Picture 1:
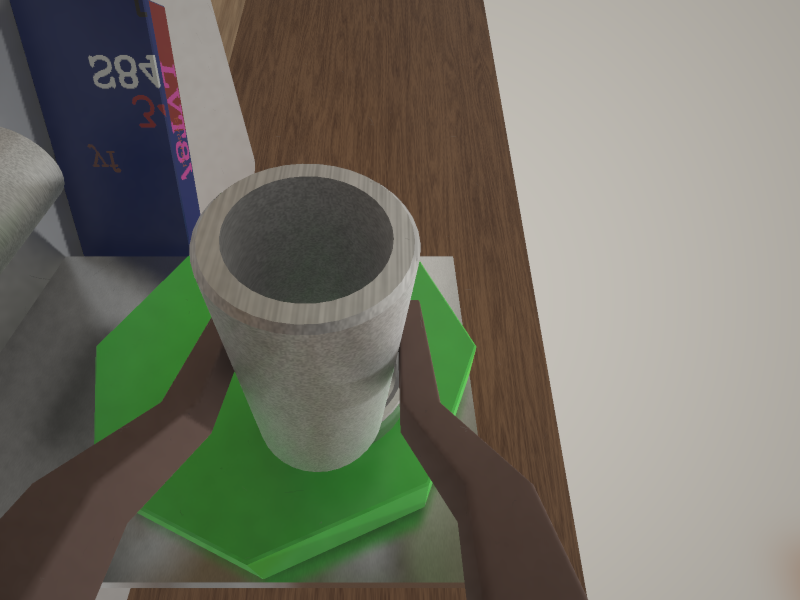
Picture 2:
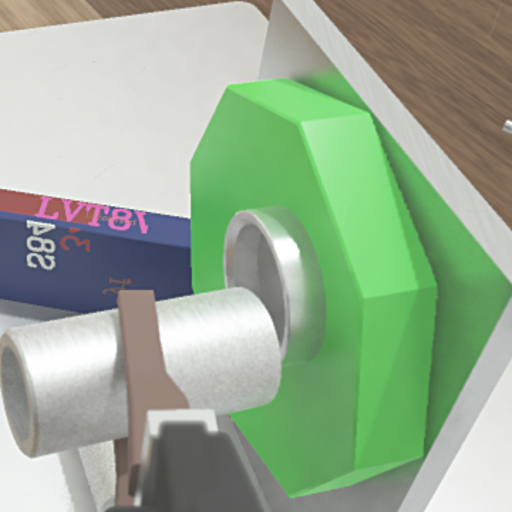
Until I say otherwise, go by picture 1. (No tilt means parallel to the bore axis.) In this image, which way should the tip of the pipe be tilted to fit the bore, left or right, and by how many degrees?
Right, 4 degrees
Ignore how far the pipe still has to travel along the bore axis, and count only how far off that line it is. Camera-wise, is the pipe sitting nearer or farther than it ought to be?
nearer
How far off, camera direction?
17.9 mm too close to the camera.
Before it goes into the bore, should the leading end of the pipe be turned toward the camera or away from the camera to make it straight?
toward
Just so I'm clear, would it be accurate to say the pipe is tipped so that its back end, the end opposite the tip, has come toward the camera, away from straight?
Yes
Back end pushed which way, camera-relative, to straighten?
Away from the camera.
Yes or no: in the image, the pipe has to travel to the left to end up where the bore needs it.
No
